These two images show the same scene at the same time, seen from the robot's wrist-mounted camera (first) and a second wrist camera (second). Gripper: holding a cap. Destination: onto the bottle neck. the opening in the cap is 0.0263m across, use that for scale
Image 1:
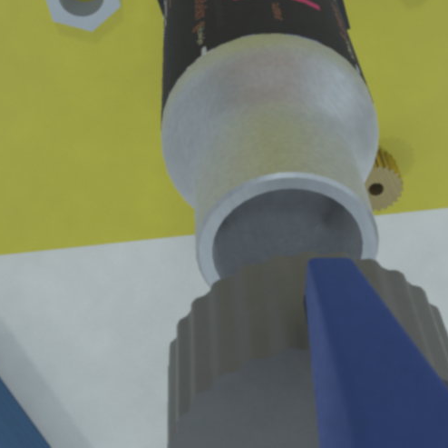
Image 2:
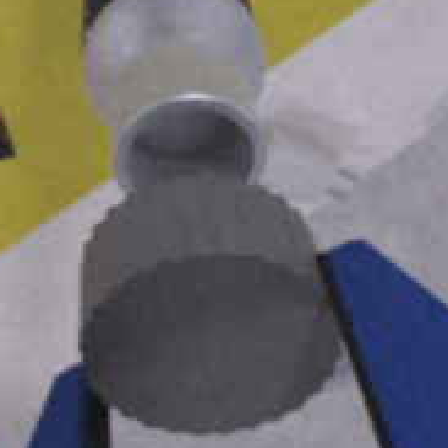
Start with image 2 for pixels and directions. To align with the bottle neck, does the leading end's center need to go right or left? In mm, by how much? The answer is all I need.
1.4 mm right

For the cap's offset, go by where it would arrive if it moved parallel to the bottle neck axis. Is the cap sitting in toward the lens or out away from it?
out

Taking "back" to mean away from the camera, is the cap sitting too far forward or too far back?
too far back

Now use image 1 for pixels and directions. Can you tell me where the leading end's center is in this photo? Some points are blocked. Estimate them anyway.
[307, 362]

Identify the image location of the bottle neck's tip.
[287, 250]

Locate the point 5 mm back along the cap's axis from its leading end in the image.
[313, 395]

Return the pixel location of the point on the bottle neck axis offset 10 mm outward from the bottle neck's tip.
[295, 300]

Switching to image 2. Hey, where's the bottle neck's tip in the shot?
[190, 162]

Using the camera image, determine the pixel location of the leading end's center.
[197, 267]

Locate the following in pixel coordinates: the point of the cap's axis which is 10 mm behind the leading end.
[207, 326]

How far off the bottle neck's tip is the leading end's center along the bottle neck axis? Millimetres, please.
22.3 mm

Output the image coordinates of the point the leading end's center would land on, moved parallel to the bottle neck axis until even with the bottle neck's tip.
[181, 166]

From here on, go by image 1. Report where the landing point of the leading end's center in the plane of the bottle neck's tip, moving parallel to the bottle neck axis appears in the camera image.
[287, 241]
